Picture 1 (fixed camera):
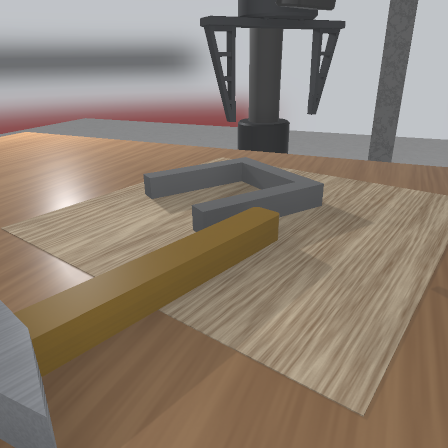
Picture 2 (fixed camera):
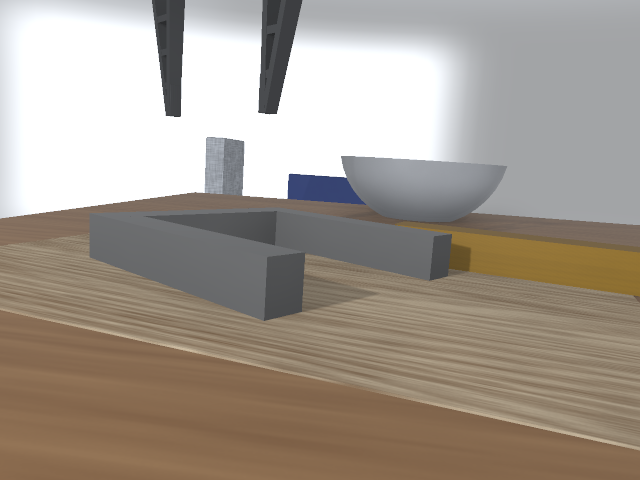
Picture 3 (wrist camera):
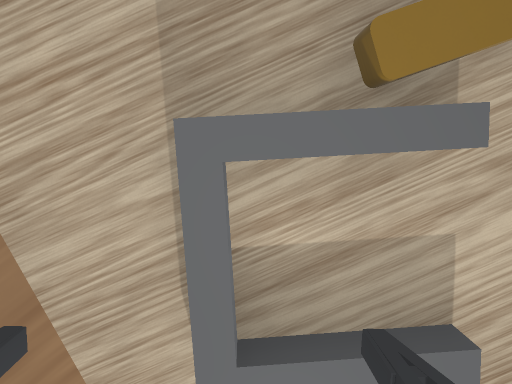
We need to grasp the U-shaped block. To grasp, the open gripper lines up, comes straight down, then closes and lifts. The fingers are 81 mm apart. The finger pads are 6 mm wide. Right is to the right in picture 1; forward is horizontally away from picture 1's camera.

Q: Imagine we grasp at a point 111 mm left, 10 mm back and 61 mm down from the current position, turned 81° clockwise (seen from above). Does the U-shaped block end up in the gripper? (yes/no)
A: yes
